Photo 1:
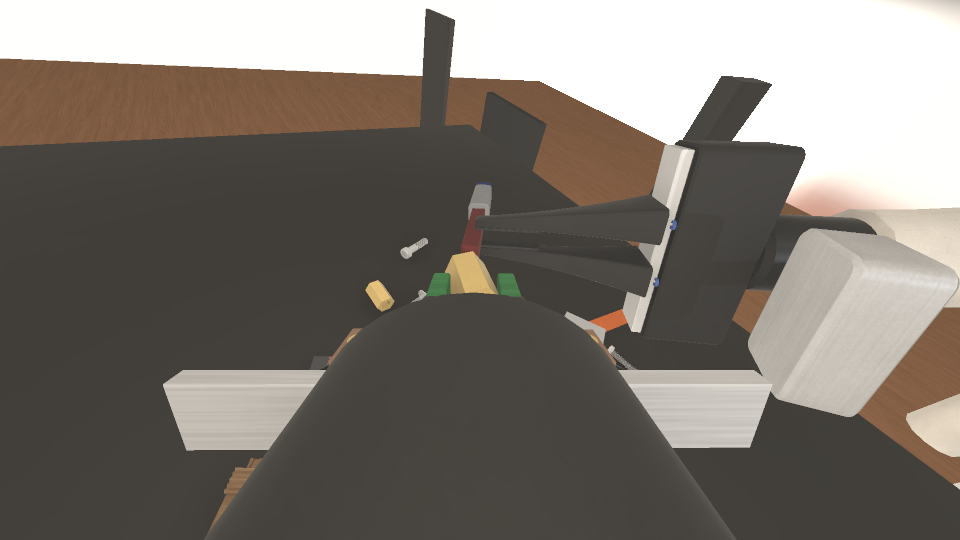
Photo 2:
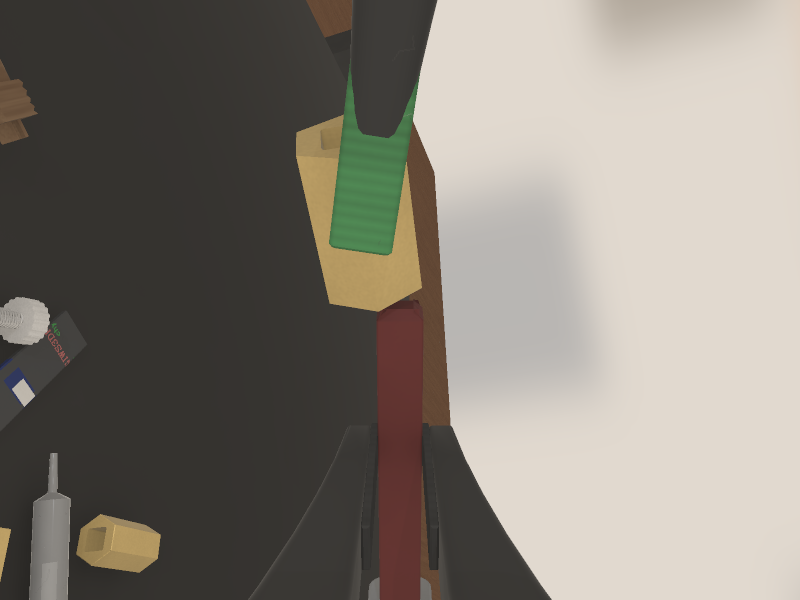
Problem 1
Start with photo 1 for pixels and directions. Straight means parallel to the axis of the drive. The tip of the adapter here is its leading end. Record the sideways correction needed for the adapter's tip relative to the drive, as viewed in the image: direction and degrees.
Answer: Right, 18.8°

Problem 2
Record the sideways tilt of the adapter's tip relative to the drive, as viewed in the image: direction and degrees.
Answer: Left, 18.8°

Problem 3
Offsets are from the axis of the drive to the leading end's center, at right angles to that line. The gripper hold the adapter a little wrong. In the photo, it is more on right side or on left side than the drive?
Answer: Left side

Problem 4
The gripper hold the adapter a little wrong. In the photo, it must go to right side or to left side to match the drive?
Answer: Right side

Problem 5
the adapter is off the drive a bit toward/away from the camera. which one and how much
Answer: away, 5.8 mm

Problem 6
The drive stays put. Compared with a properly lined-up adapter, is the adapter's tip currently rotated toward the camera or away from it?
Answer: The tip is rotated 3.1° toward the camera.

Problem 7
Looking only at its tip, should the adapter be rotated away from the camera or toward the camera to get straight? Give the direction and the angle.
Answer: Away from the camera, 3.1°

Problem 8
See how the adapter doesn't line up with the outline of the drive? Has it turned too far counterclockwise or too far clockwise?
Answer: counterclockwise
